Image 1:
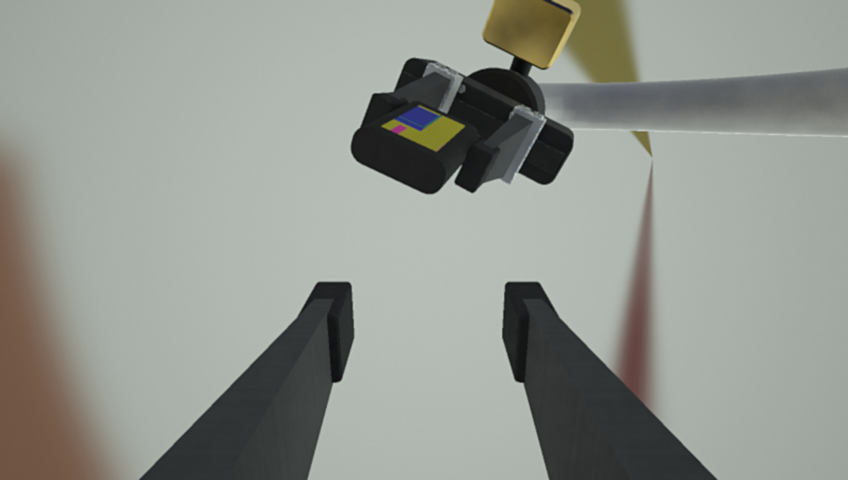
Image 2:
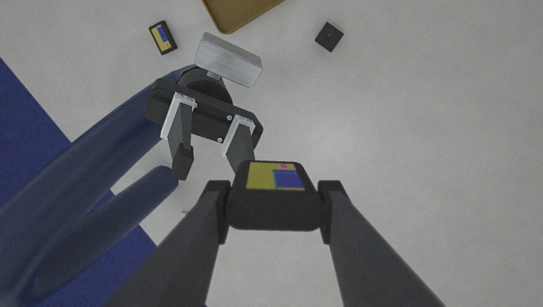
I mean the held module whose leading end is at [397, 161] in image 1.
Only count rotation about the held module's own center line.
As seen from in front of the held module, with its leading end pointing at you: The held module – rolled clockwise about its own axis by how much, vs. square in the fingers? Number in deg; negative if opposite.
-3

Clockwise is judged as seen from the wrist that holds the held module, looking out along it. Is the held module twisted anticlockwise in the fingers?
No

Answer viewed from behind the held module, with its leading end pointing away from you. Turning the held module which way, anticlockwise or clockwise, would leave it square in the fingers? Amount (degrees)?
Anticlockwise, 3°

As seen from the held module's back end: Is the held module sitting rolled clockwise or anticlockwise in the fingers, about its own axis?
Clockwise
